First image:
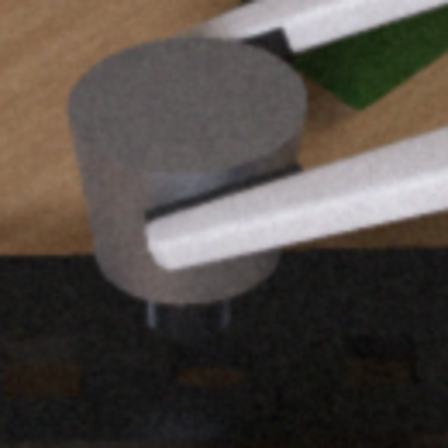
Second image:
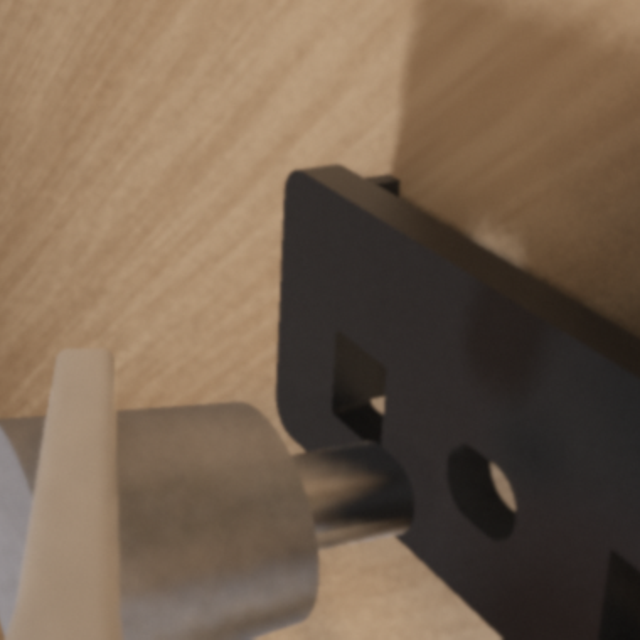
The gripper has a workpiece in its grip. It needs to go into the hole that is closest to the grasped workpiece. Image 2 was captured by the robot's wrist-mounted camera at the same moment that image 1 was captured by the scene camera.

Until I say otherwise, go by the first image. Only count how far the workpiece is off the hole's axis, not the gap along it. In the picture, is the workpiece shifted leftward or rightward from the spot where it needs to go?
It's shifted leftward.
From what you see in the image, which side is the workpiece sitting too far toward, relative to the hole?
The left
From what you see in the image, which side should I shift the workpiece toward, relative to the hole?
The right
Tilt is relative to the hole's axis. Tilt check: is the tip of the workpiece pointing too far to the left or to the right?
right
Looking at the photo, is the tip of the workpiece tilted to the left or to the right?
To the right.
